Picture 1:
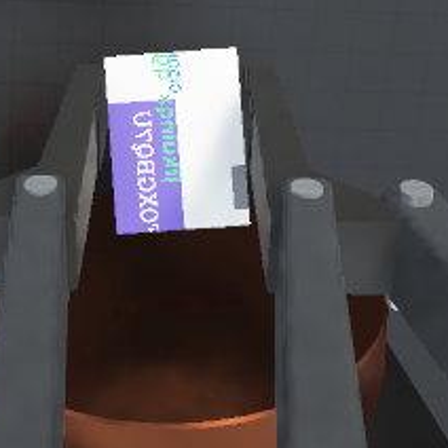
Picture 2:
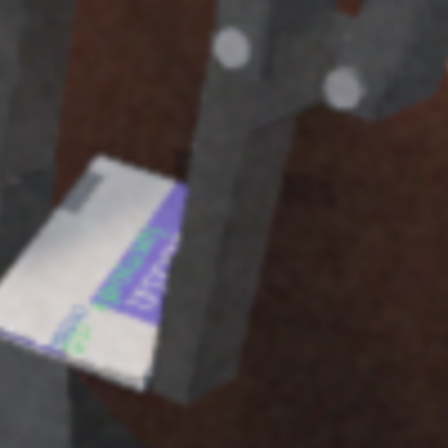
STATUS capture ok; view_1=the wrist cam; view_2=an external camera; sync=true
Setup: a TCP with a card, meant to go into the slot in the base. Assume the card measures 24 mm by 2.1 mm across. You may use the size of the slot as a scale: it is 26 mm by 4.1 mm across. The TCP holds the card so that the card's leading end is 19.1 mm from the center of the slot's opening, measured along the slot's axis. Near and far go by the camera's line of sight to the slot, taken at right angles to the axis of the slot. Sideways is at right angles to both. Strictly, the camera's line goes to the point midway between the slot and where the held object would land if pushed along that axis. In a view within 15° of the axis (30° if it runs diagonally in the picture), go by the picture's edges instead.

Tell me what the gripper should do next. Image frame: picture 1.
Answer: Tilt the card's rear end 4° right and 20° to the near side, pivoting on its leading end. Twist it 9° counterclockwise, as seen from its rear end. Move the card 0.8 mm left and 5.4 mm to the far side. Then guide it straight in.
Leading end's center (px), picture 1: (183,228)
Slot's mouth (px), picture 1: (179,303)
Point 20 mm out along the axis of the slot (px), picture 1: (179,210)
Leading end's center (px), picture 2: (178,188)
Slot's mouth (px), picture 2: (253,178)
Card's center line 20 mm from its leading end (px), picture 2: (104,289)
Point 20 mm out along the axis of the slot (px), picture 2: (175,228)
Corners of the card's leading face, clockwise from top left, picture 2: (99,156), (259,209), (260,220), (100,167)
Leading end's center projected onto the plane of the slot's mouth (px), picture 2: (253,141)
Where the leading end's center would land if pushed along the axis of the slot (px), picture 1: (183,320)
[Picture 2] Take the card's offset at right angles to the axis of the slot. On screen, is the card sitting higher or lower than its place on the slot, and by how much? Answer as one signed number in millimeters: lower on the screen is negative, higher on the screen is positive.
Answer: +4.3 mm
